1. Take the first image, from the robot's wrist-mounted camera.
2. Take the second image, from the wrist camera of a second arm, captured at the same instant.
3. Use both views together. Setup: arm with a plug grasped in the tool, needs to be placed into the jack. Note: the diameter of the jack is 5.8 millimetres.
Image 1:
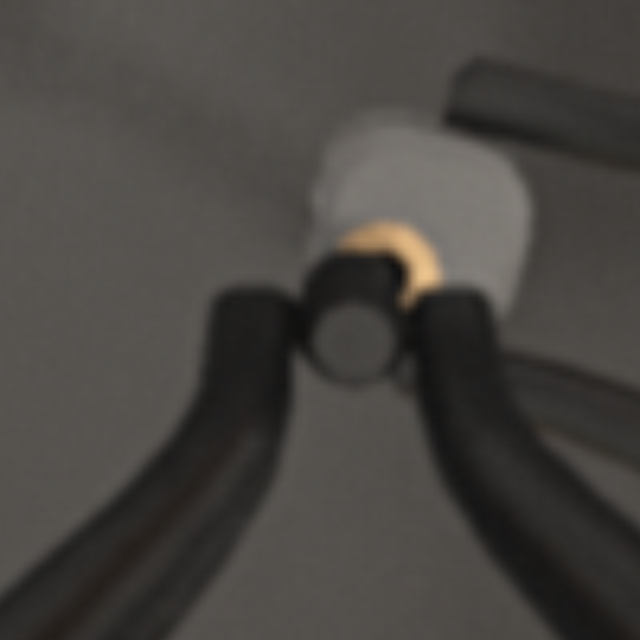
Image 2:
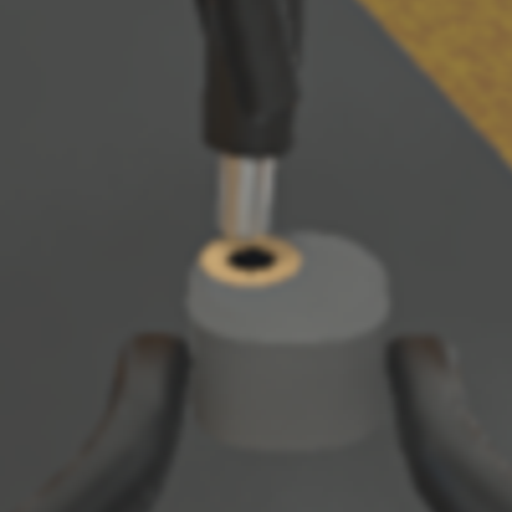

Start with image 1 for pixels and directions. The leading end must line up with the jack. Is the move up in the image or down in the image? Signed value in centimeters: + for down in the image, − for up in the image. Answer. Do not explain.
-0.01

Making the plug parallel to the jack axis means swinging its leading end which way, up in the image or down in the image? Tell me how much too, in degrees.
up, 5°

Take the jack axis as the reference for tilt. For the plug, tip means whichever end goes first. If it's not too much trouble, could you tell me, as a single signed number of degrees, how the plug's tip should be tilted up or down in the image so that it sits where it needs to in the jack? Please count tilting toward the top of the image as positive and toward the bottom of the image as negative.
+5°

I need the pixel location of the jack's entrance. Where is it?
[384, 277]

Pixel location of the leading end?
[351, 283]

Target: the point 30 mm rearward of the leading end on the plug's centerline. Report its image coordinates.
[354, 333]

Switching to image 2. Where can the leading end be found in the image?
[242, 232]

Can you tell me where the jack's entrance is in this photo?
[251, 259]

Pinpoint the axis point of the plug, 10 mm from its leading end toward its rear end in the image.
[247, 148]

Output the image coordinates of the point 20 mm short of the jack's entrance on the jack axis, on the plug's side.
[247, 87]

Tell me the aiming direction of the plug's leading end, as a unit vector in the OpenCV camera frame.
[-0.15, 0.80, 0.58]

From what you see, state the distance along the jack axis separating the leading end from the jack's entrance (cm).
0.17 cm

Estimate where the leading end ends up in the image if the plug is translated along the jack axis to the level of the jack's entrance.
[243, 245]

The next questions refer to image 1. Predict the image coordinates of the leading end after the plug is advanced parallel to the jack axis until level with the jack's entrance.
[351, 279]

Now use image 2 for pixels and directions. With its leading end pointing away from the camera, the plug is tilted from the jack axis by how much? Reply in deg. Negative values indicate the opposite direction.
-1
